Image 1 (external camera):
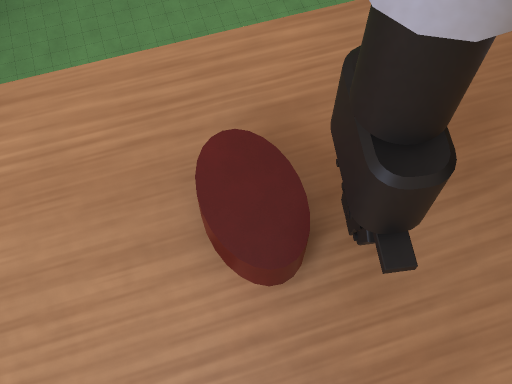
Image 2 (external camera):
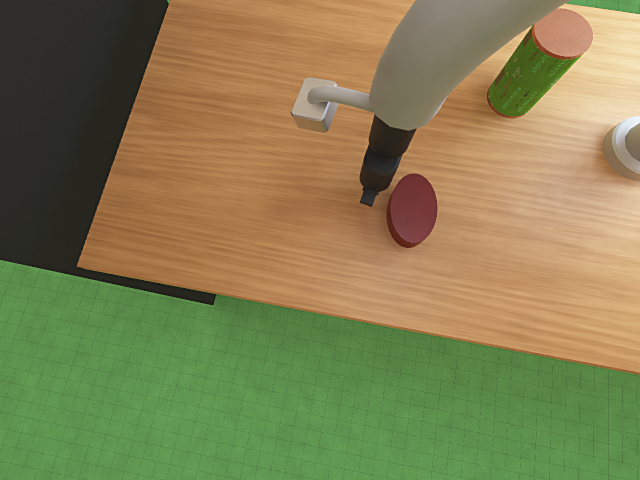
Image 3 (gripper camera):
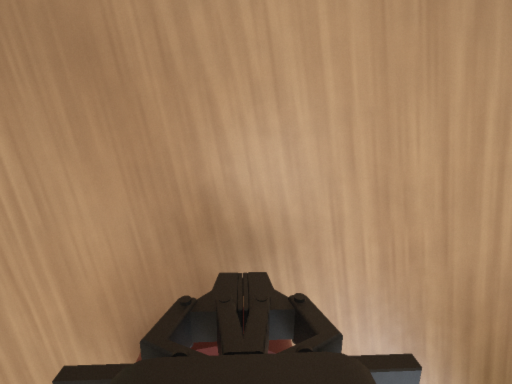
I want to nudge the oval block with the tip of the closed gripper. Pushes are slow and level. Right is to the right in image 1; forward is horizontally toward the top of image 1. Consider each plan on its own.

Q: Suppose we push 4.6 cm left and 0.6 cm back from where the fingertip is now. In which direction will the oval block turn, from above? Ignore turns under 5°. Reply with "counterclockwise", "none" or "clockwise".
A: clockwise

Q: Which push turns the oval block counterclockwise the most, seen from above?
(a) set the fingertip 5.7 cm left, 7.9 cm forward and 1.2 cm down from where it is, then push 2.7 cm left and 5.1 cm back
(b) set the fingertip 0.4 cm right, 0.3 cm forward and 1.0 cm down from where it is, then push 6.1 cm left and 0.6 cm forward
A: (a)

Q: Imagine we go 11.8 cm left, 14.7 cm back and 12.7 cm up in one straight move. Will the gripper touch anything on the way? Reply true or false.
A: false

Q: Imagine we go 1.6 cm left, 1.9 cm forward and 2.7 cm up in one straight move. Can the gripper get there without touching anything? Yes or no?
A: Yes

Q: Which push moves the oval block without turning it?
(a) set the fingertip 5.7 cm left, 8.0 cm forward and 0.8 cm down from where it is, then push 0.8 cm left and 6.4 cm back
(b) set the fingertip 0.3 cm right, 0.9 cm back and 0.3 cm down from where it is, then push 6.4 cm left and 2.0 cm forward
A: (b)
